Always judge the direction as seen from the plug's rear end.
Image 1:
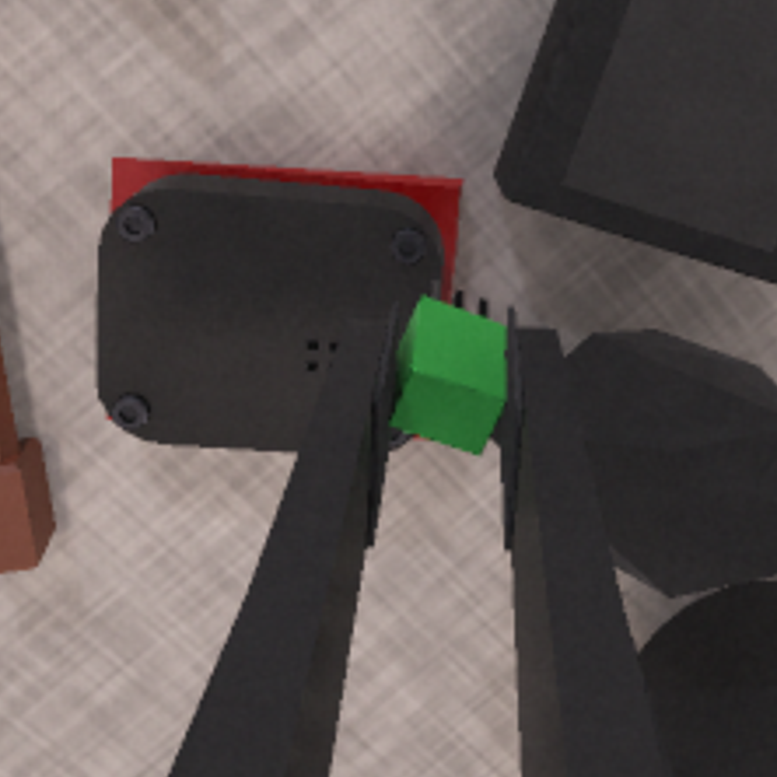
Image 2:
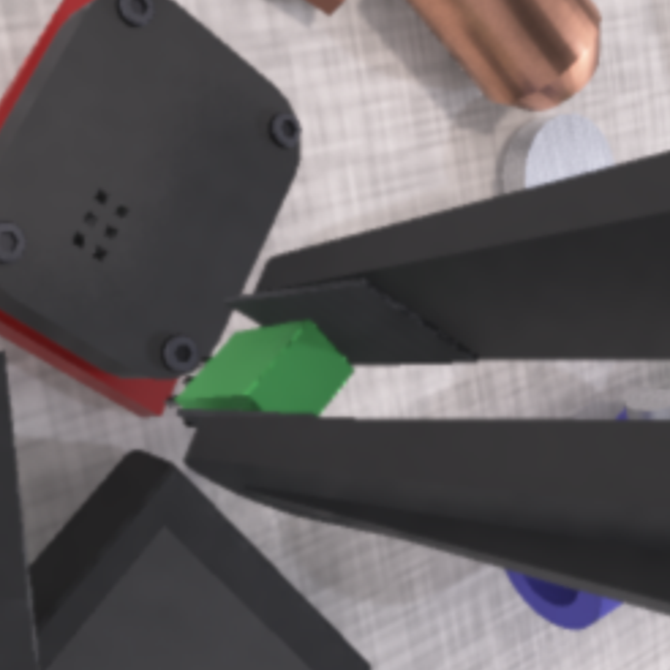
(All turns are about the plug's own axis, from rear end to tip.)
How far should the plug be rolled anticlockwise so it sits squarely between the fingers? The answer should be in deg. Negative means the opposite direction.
19
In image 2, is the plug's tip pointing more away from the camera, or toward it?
Away
